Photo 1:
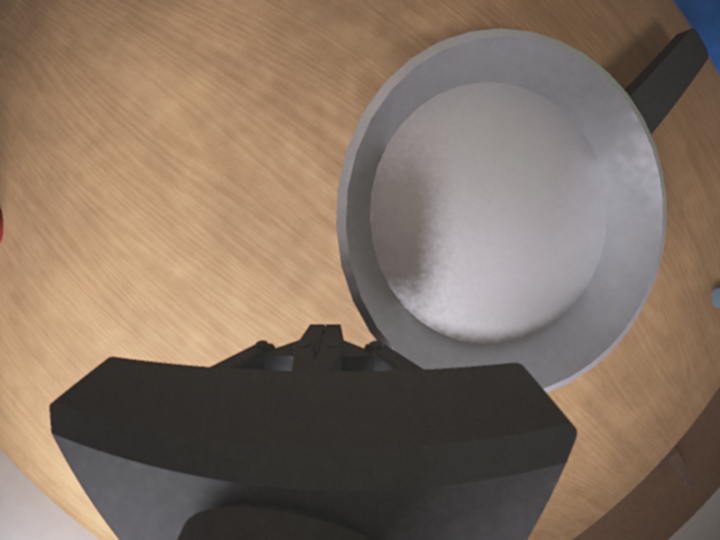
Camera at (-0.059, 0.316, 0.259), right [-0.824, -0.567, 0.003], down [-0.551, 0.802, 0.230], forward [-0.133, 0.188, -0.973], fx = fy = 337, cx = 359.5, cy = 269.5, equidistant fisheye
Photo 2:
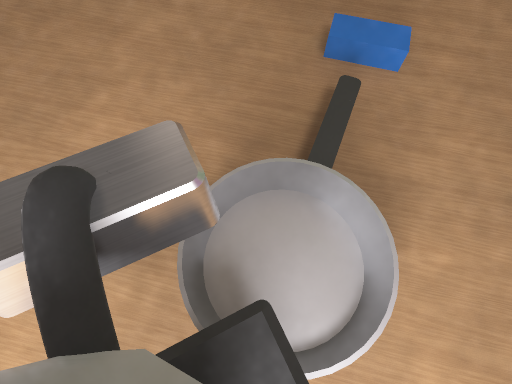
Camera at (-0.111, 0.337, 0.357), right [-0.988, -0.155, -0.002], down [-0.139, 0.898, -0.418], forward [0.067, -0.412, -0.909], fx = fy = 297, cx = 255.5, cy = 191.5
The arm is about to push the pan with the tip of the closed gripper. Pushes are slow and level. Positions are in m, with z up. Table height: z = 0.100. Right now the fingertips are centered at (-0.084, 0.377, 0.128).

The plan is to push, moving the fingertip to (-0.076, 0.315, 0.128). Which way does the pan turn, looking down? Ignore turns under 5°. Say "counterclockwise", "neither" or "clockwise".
clockwise
